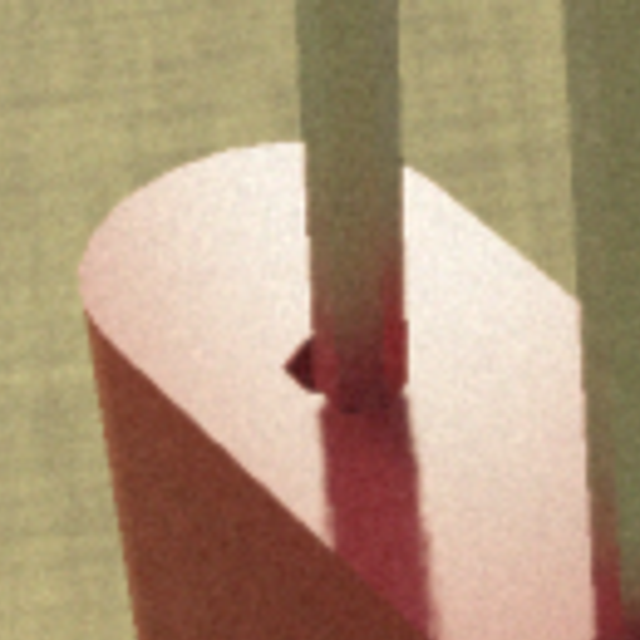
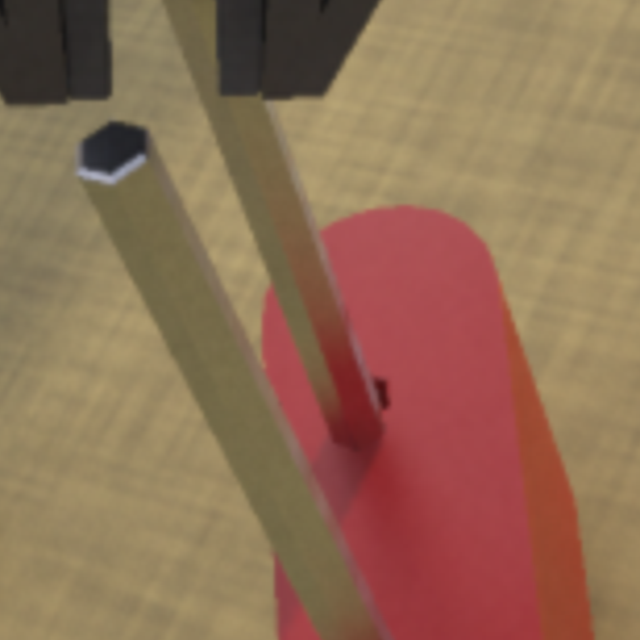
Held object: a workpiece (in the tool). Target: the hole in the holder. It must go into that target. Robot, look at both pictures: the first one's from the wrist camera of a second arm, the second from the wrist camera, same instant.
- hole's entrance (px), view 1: [333, 362]
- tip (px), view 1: [361, 390]
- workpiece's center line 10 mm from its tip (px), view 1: [354, 204]
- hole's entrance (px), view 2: [360, 398]
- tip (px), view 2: [358, 428]
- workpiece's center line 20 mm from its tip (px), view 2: [296, 261]
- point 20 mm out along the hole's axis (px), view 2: [286, 229]
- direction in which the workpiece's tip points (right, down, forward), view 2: [0.27, 0.56, 0.79]
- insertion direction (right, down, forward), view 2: [0.31, 0.56, 0.77]
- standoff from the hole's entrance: 0.0 cm
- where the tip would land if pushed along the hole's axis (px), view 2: [359, 430]
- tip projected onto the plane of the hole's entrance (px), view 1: [362, 394]

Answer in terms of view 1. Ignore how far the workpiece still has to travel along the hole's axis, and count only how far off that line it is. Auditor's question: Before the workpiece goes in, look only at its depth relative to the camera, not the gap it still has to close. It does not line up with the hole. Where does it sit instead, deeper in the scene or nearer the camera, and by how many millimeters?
Nearer the camera, 3 mm

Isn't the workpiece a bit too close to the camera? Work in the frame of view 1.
Yes

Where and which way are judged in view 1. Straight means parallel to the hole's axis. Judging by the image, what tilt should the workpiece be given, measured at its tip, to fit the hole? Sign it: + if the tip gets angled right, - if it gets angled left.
3°

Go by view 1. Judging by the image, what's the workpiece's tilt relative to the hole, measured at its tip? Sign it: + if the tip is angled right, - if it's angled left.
-3°

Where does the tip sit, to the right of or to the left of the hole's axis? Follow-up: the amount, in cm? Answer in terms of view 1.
0.1 cm right

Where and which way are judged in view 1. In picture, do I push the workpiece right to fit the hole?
No

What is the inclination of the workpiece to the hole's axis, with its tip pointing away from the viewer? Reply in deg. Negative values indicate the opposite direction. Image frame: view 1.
0

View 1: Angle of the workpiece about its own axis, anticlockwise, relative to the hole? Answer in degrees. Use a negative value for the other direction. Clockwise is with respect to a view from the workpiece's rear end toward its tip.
-2
